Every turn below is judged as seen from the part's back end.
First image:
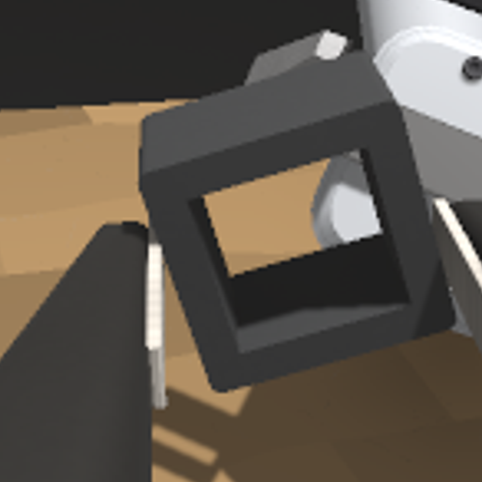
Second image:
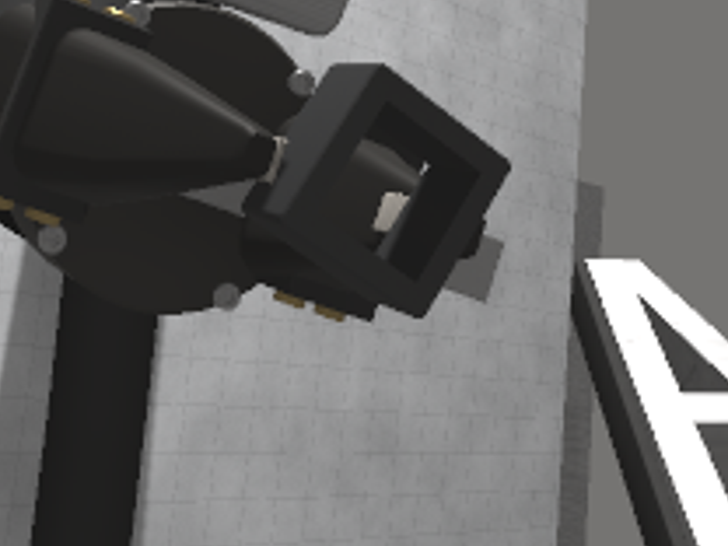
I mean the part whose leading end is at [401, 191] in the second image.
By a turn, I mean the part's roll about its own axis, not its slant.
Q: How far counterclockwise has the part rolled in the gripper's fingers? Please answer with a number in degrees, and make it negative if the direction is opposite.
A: 14

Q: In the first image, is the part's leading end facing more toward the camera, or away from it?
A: away

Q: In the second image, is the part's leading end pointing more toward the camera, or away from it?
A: toward
